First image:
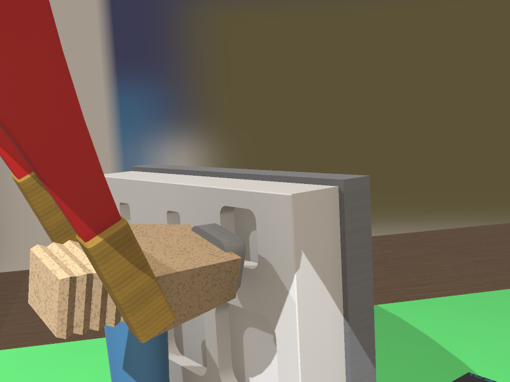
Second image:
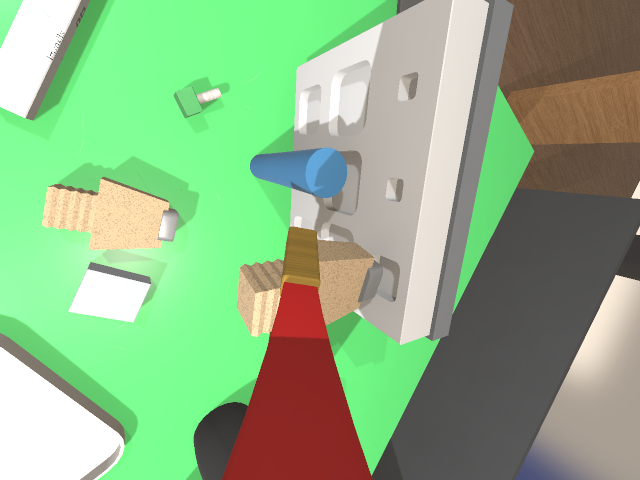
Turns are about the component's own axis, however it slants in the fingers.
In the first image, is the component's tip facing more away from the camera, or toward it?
away
